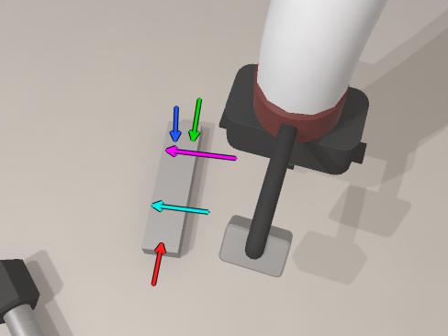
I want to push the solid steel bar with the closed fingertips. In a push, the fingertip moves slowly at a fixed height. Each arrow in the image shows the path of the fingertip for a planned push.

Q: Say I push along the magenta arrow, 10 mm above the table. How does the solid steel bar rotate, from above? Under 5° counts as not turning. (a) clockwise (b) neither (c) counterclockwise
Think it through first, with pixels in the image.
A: The push goes from [235, 158] to [167, 150].
In the image, it goes mostly left.
The center of mass is at [174, 187].
The push's line passes above the center of mass.
Pushing left, above the center of mass, turns it counterclockwise.
Answer: c
